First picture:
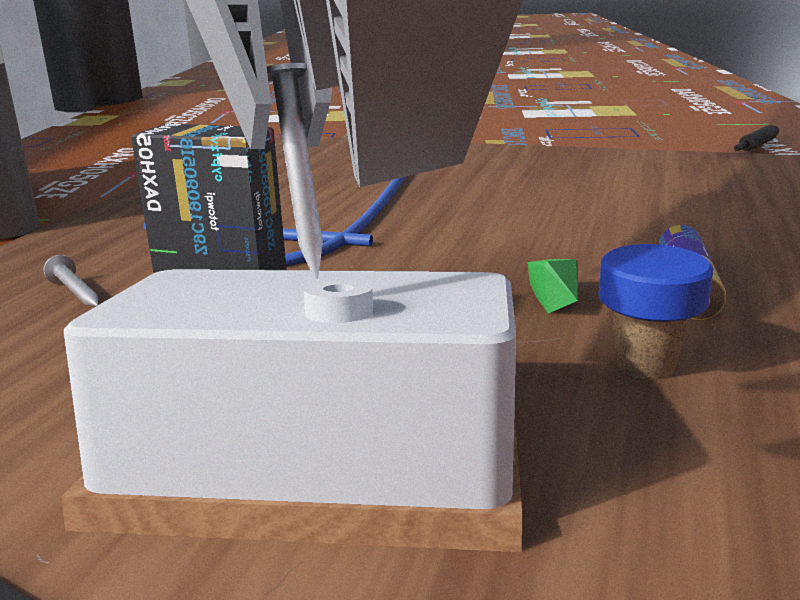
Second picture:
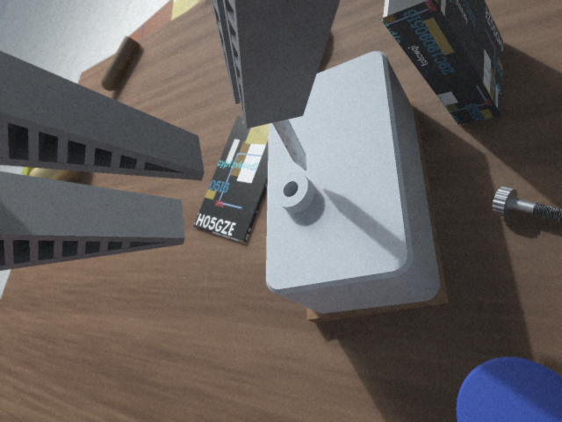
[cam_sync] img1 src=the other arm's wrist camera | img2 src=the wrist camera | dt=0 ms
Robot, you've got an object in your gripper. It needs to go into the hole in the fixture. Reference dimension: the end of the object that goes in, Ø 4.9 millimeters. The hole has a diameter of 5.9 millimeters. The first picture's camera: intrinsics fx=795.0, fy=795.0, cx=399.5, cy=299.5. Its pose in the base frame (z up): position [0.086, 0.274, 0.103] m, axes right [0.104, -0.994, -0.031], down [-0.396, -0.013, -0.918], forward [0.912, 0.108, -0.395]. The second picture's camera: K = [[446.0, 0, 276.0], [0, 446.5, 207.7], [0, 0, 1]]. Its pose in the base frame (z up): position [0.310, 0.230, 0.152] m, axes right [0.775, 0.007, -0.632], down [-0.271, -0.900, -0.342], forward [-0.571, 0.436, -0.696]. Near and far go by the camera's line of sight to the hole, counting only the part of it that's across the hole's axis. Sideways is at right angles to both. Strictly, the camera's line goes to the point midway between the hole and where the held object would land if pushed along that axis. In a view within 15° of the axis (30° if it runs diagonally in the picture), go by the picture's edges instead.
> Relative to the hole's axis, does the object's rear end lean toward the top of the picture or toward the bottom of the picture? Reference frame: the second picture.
Up
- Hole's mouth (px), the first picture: [338, 288]
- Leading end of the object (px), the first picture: [316, 278]
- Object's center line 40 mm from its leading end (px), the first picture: [285, 81]
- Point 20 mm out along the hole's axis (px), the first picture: [334, 185]
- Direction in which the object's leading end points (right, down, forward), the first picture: [0.15, 0.99, 0.09]
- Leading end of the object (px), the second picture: [305, 169]
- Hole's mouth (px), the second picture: [290, 189]
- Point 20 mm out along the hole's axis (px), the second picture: [258, 162]
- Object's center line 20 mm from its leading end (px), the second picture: [285, 131]
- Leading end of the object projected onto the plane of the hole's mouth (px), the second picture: [306, 170]
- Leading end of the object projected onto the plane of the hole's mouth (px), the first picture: [316, 280]
